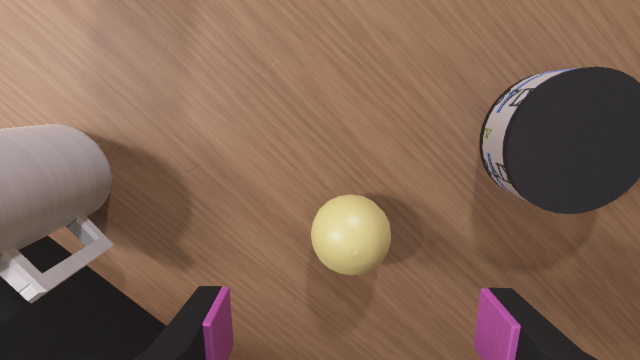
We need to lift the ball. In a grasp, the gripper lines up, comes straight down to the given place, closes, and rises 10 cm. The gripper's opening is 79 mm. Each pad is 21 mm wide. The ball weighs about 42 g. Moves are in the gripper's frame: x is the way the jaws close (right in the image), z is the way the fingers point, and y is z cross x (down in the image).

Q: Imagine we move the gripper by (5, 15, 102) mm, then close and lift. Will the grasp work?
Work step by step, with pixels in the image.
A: Open fingertips: (284, 234) and (409, 235)
Their height above the table: 31 mm
Way in: clear.
The fingers overlap it by 20 mm from their tips.
Width at the pads: 49 mm
Once gripped, the pads press on it about 10° from head-on.
Weight: about 42 g
Center of mass: (350, 234), 2 mm horizontally from the middle of where it's gripped
The pads can hold that.
Answer: Yes.

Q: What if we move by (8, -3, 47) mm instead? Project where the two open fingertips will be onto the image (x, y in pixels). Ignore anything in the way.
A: (276, 244) and (449, 245)
